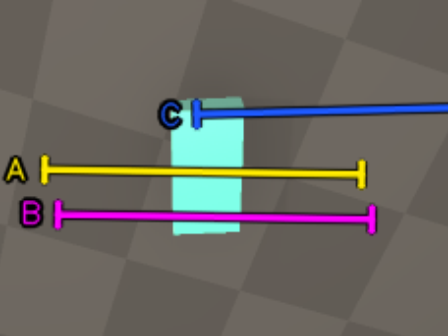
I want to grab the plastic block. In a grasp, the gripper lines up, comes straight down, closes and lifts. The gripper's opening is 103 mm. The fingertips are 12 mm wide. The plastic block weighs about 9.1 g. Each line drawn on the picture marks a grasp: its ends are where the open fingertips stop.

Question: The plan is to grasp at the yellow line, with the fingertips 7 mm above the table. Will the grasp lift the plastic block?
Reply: Yes
